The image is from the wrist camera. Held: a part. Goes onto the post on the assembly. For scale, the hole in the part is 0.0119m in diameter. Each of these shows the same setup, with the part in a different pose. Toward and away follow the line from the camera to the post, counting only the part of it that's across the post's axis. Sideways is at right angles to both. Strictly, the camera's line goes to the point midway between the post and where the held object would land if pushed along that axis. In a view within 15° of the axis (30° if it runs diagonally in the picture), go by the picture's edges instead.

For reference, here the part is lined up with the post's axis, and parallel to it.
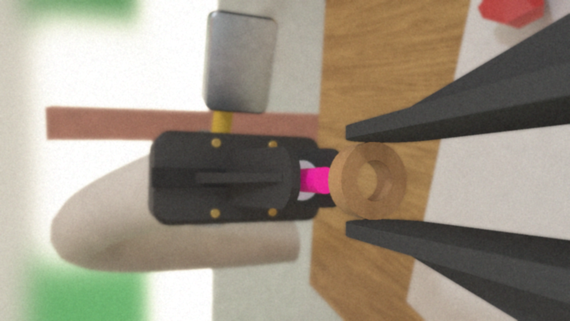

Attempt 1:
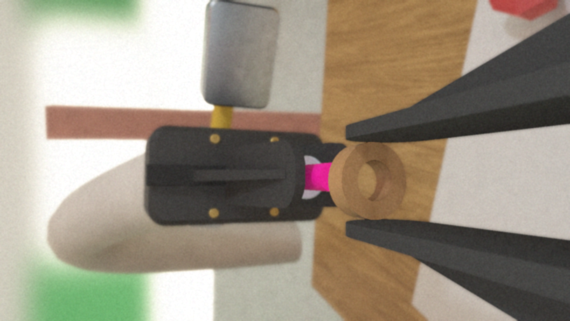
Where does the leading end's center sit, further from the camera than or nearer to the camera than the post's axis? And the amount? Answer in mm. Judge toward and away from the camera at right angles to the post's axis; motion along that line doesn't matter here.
3.7 mm further
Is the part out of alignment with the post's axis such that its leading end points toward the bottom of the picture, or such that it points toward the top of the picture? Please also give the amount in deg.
1° down
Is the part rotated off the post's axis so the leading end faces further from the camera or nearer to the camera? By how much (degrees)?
1° nearer
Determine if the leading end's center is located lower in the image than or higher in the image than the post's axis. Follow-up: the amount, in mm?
1.3 mm lower

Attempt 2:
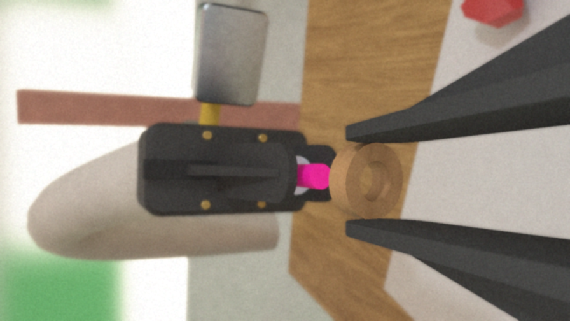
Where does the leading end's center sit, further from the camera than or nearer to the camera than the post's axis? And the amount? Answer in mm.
4.0 mm nearer
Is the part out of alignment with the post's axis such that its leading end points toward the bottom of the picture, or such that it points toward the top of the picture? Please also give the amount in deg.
3° up
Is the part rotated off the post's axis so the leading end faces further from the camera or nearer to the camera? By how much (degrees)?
6° nearer
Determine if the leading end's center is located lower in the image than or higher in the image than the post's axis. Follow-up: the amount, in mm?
0.3 mm lower

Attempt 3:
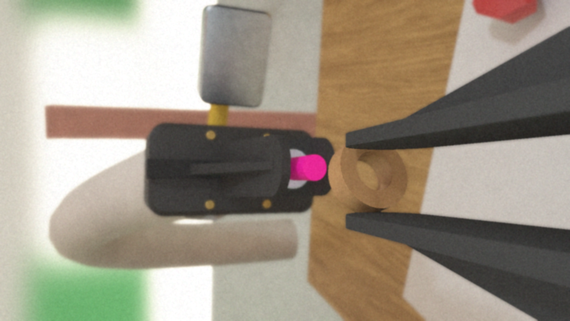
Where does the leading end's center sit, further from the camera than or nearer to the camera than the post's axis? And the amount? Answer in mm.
2.2 mm further
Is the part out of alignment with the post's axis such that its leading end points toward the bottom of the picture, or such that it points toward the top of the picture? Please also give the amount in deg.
19° down
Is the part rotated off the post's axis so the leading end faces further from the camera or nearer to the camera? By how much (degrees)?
1° nearer
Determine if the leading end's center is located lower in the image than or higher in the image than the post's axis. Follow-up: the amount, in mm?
4.3 mm lower

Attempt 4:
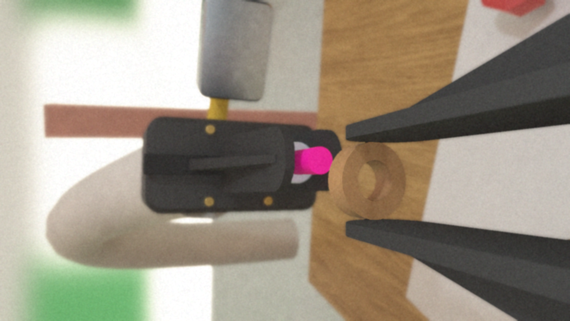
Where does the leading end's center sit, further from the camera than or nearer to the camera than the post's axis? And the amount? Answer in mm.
3.9 mm further
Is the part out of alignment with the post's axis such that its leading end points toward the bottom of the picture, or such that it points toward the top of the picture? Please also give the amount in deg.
1° down
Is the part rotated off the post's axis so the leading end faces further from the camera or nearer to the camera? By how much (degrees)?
2° nearer
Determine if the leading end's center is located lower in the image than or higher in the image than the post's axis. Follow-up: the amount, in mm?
7.1 mm lower

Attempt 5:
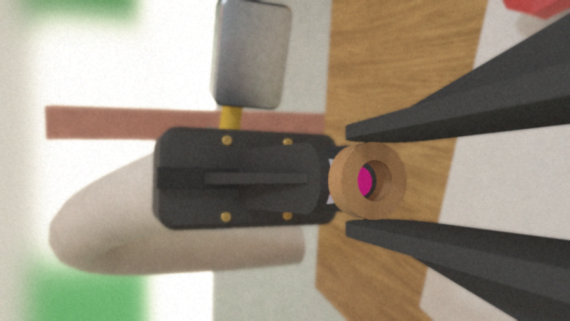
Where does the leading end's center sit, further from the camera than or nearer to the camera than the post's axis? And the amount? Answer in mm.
0.9 mm nearer
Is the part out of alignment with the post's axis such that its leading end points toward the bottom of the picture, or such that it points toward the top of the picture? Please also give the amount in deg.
0°
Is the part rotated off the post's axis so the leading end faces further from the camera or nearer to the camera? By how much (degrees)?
0°
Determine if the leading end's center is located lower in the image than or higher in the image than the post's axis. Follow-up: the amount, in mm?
0.3 mm higher

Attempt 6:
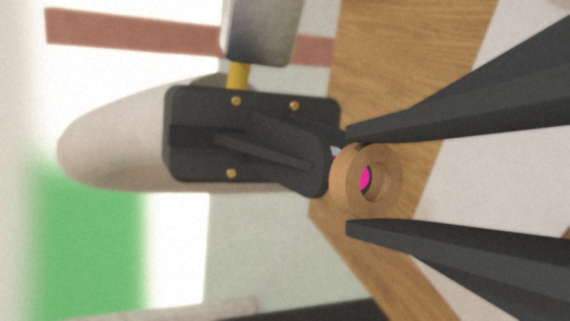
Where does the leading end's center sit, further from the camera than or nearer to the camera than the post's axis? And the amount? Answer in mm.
8.7 mm nearer
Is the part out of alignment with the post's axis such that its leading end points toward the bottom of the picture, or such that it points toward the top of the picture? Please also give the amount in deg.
7° down
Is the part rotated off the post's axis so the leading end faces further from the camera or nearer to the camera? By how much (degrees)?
7° nearer

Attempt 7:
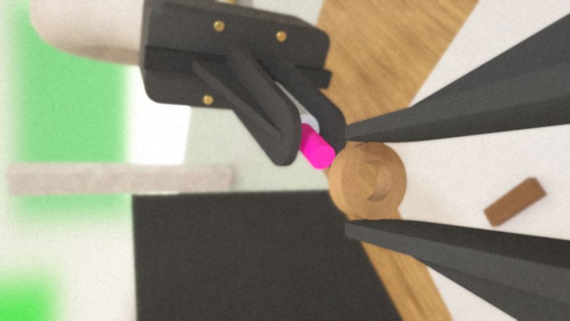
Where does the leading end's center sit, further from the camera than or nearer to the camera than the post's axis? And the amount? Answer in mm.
1.4 mm nearer
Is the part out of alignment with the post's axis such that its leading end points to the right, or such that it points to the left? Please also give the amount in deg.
22° left
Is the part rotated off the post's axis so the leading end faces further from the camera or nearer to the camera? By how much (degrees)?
22° further
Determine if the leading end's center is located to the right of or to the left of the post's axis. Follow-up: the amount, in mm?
3.8 mm right
